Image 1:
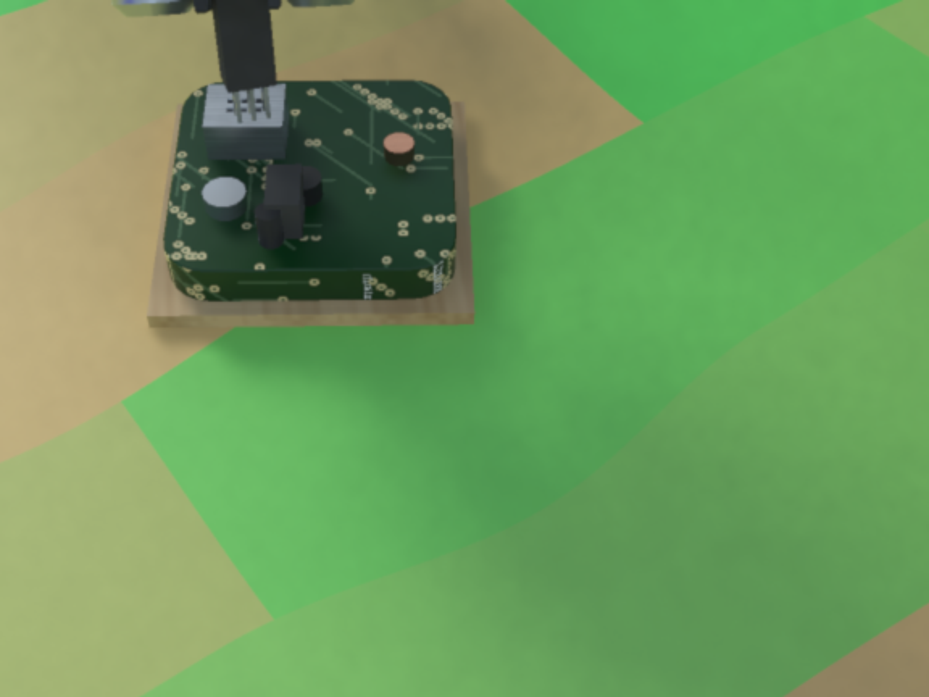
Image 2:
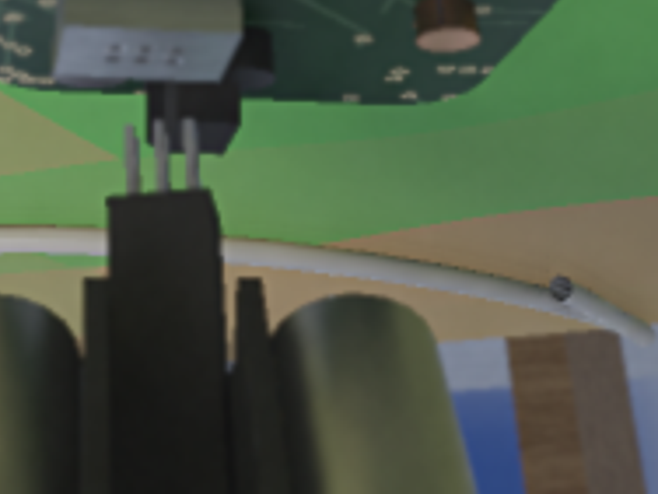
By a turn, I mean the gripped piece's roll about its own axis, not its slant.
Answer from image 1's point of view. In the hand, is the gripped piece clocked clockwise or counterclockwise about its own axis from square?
Counterclockwise

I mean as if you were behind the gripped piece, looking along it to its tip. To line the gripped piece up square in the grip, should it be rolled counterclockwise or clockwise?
Clockwise

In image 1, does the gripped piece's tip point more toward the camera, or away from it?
Away
